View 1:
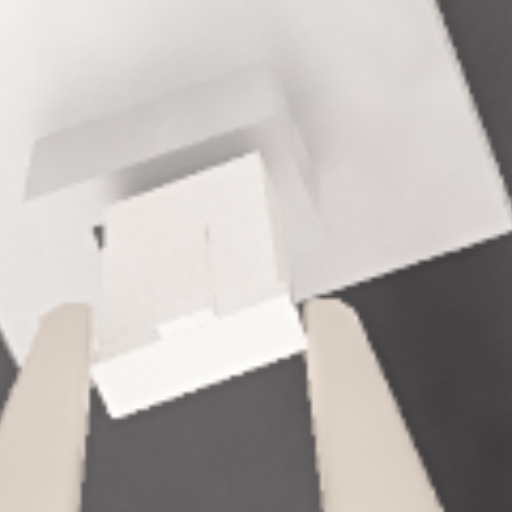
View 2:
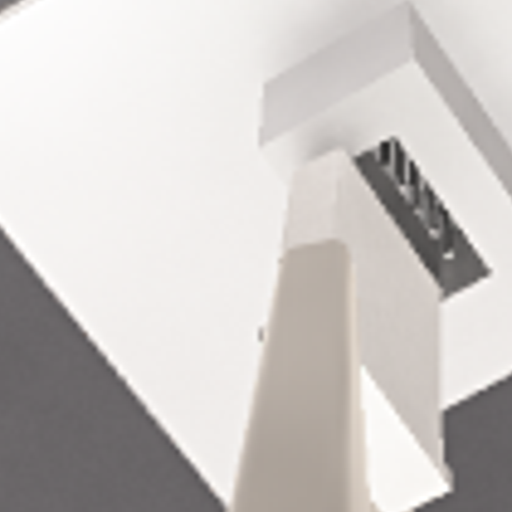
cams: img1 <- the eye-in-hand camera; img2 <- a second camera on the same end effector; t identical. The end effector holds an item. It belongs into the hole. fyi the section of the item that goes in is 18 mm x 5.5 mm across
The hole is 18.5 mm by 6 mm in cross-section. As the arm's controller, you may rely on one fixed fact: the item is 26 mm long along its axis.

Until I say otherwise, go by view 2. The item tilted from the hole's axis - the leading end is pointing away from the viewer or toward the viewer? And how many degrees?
Away, 1°

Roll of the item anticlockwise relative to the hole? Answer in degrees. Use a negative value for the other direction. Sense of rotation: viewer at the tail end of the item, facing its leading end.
0

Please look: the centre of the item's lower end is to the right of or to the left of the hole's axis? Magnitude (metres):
Left, 0.0050 m

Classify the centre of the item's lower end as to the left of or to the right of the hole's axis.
Left

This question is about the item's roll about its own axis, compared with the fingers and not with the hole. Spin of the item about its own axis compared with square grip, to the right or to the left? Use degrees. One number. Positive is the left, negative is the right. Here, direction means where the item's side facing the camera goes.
20

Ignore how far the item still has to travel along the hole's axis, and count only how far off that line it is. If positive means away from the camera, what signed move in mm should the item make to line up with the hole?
+1.0 mm

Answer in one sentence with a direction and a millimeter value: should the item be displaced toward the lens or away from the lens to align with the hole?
It should be displaced 1.0 mm away from the lens.

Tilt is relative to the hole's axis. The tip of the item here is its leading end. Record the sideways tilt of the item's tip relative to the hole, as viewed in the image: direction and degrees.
Right, 3°

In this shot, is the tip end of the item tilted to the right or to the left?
It's tilted to the right.
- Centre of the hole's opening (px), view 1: [176, 223]
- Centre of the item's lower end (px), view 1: [190, 198]
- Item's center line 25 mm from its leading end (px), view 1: [199, 348]
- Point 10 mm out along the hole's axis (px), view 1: [175, 281]
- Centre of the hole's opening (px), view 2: [418, 220]
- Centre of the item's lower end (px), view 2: [366, 228]
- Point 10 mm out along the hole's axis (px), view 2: [423, 283]
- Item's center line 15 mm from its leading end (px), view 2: [360, 327]
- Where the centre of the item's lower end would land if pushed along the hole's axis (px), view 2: [366, 214]
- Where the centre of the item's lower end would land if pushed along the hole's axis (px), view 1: [190, 185]

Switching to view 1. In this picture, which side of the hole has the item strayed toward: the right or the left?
It has strayed toward the right.

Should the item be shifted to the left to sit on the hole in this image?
Yes
